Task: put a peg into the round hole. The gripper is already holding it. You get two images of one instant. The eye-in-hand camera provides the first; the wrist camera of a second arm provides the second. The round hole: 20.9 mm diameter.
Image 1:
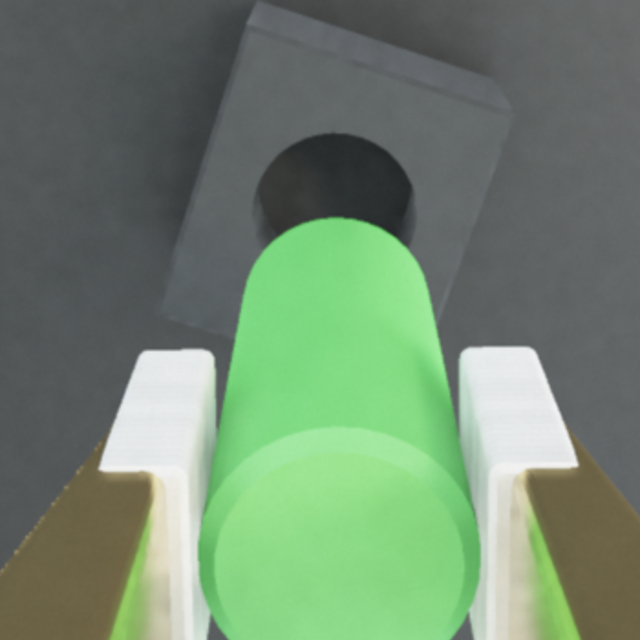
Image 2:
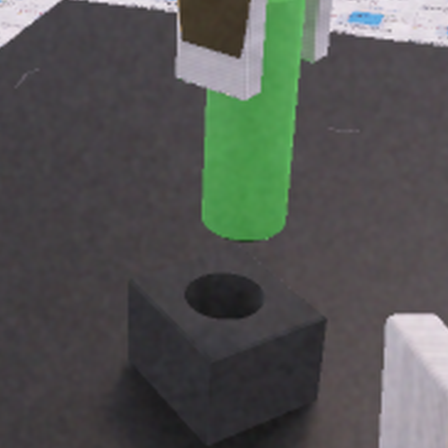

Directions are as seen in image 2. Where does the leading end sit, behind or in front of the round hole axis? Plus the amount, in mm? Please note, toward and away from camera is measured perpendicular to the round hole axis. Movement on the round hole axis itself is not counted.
In front, 2.4 mm

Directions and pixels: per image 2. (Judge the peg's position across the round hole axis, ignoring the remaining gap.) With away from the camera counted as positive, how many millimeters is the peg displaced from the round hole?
-2.4 mm
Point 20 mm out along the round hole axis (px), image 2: (228, 231)

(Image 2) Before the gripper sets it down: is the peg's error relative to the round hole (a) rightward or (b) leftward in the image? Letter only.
a
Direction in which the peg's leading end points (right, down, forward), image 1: [0.01, -0.24, 0.97]
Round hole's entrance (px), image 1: (334, 213)
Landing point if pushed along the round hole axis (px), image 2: (238, 301)
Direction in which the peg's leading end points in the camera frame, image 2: [0.02, 0.85, 0.52]
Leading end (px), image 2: (243, 222)
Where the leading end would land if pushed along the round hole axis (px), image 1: (335, 246)
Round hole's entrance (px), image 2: (224, 295)
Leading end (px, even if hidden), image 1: (336, 304)
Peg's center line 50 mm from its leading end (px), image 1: (338, 497)

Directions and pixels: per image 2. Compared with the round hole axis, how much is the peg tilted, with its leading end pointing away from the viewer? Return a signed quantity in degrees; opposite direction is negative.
0.0
